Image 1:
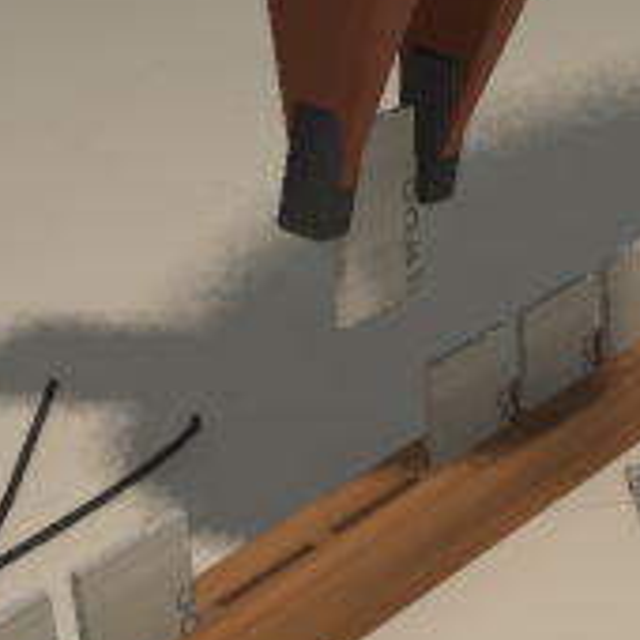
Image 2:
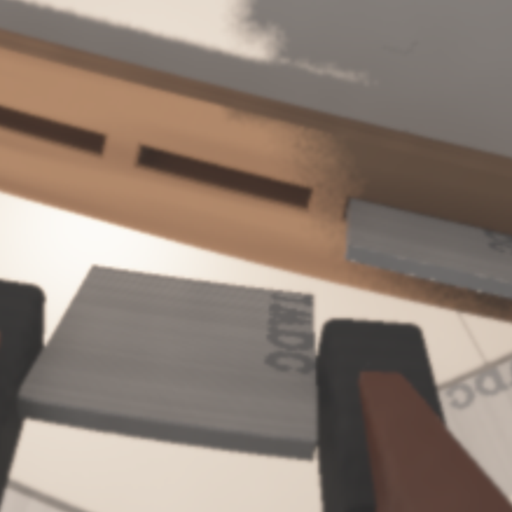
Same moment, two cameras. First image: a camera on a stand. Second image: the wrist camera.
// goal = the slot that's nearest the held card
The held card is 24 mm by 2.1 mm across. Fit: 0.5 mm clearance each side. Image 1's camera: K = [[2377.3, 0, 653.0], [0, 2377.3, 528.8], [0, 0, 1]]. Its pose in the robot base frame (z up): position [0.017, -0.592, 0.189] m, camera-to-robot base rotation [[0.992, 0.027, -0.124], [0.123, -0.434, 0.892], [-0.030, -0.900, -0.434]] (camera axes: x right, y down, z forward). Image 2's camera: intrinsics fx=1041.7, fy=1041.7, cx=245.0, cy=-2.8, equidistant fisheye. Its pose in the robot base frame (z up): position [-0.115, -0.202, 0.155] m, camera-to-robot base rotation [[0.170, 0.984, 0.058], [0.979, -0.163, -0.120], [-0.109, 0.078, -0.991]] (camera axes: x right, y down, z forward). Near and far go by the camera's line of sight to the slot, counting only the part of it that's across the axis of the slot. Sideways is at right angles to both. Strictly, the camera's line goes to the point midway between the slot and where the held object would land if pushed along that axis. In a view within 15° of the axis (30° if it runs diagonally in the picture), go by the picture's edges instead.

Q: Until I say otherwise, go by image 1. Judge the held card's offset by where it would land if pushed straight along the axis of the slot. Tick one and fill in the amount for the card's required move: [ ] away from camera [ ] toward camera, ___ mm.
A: Toward camera, 1 mm

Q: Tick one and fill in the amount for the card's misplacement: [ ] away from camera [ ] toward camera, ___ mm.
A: Away from camera, 1 mm

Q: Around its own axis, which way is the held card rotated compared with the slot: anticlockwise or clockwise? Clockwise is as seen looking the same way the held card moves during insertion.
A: anticlockwise

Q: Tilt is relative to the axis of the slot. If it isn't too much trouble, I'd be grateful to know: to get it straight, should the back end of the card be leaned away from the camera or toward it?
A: Toward

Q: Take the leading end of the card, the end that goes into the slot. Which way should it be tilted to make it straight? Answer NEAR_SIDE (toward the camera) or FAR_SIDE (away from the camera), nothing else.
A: FAR_SIDE

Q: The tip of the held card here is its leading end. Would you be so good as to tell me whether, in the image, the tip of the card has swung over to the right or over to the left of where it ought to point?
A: It has swung 2.1° over to the left.

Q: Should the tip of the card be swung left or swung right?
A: It should be swung right.

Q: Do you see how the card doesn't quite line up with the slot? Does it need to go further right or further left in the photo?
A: It needs to go further left.
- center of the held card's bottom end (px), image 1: (380, 307)
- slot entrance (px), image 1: (374, 503)
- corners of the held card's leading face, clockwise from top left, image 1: (337, 326), (409, 287), (420, 288), (348, 328)
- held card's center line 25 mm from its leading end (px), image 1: (373, 161)
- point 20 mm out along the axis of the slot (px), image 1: (365, 397)
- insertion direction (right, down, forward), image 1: [0.03, 0.90, 0.43]
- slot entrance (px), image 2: (223, 177)
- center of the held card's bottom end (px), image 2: (201, 288)
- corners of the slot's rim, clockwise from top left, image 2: (140, 144), (312, 189), (307, 209), (136, 164)
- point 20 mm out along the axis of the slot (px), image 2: (202, 217)
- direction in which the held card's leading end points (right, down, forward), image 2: [0.05, -0.09, 0.99]
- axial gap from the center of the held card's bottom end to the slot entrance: 36 mm
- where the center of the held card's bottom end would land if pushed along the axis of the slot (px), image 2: (239, 199)
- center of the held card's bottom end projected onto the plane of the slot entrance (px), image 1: (396, 500)

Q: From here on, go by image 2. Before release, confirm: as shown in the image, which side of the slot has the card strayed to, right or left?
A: Right

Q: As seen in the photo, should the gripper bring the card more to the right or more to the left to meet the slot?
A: It should bring it more to the left.

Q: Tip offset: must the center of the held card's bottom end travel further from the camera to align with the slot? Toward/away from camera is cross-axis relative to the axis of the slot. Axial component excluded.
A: no

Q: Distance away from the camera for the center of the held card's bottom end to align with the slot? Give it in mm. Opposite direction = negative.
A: -2
